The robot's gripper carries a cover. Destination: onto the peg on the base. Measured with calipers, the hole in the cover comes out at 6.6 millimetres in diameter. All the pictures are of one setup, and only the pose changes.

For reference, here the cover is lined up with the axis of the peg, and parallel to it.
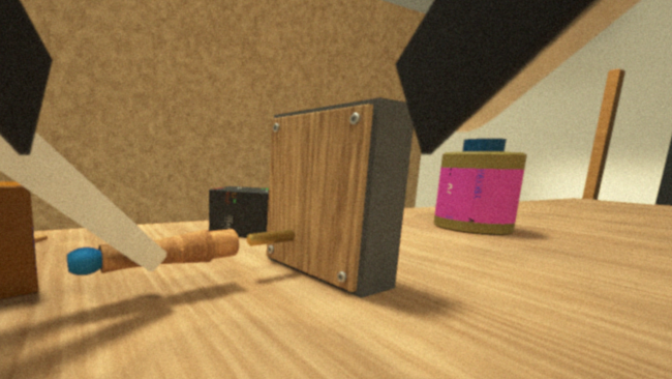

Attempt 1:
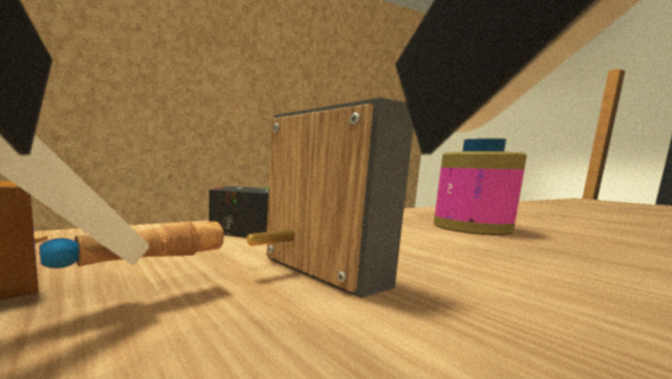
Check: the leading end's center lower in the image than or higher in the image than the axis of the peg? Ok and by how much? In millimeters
4.2 mm higher
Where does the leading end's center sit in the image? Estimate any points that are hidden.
x=216, y=235
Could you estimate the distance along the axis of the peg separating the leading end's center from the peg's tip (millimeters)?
18.3

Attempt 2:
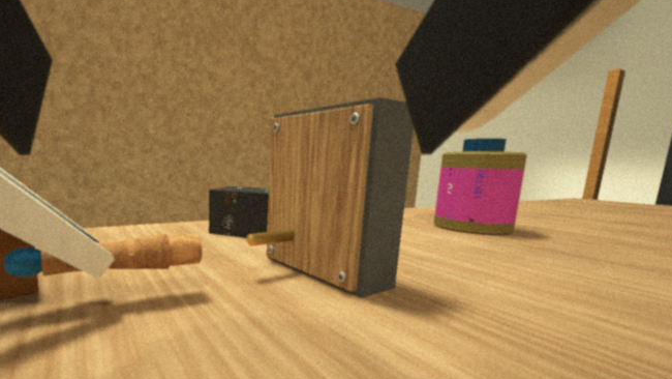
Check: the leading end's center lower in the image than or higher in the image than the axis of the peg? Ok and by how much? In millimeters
0.9 mm lower
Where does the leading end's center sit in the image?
x=198, y=248
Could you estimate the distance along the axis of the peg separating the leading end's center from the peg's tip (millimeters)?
29.7

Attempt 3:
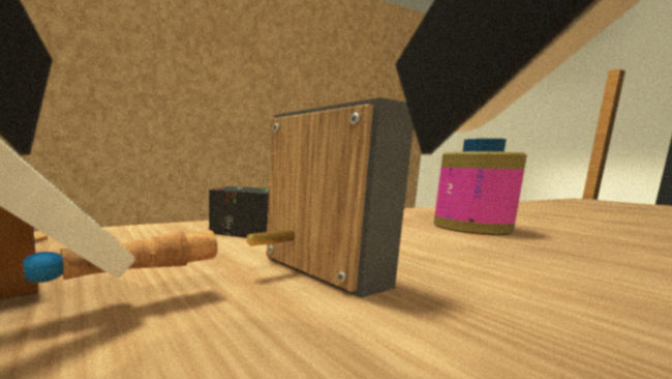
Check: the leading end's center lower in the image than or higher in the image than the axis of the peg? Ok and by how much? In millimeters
0.3 mm higher
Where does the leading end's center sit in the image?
x=211, y=244
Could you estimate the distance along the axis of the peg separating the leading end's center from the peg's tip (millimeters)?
23.3

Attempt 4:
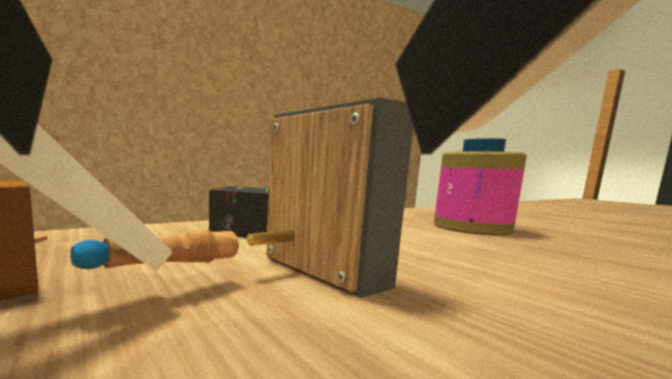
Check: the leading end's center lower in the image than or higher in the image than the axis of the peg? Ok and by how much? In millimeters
0.8 mm lower
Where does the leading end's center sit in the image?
x=230, y=244
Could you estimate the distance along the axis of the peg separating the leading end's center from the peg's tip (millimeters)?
9.1

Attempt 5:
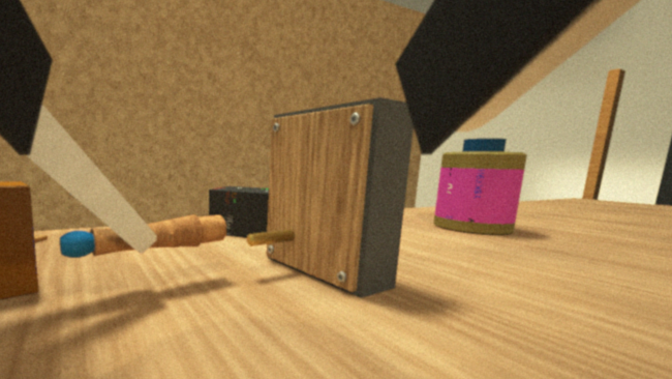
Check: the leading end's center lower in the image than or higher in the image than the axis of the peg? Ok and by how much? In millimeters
7.9 mm higher
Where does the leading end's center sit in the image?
x=219, y=228
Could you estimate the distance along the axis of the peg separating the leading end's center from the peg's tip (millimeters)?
11.0
